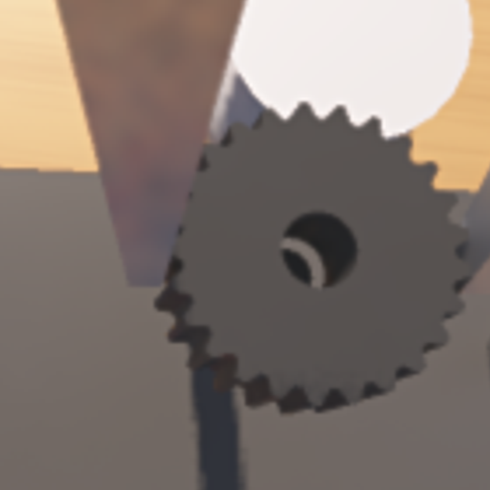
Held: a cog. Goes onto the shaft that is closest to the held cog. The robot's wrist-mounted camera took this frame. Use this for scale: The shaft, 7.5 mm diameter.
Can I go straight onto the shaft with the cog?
Yes. It's lined up and straight, so push it straight on.
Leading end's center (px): [289, 273]
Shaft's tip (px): [283, 276]
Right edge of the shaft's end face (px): [312, 276]
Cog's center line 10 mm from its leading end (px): [307, 259]
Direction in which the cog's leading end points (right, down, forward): [-0.05, 0.24, 0.97]
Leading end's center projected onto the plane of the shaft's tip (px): [284, 276]
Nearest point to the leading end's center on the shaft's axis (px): [287, 273]
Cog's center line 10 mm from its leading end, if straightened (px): [307, 259]
